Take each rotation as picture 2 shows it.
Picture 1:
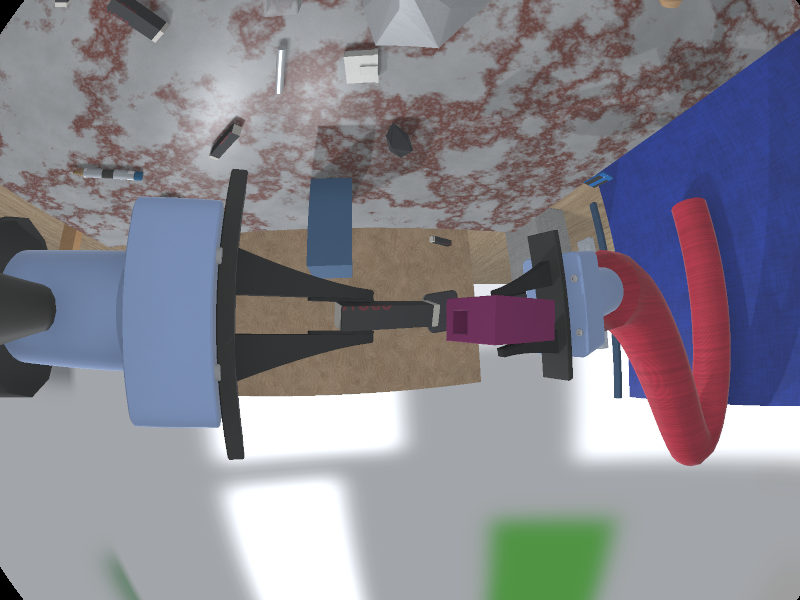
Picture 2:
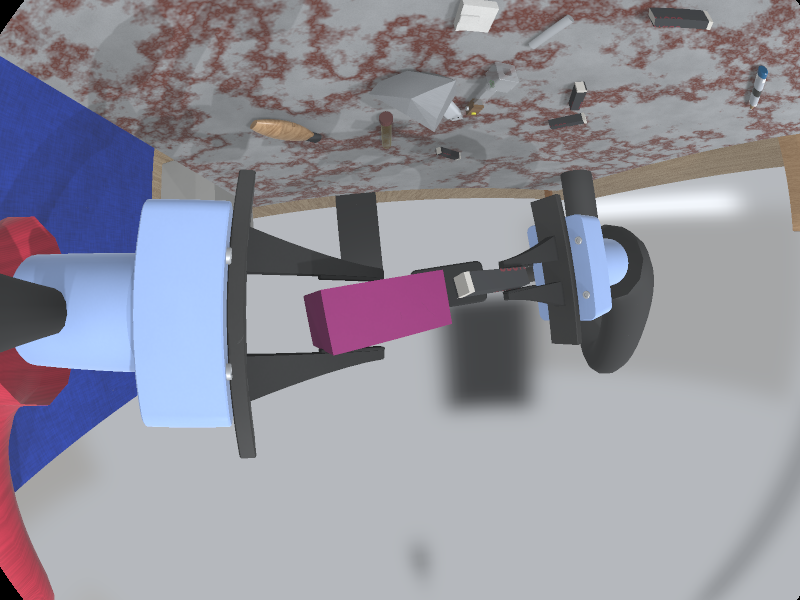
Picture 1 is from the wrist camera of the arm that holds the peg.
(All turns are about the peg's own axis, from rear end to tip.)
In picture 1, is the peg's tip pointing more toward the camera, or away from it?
away
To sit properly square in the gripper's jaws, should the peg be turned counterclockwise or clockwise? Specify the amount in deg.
clockwise, 13°
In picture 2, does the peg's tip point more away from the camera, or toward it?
toward
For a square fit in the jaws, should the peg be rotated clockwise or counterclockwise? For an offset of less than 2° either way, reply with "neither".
clockwise
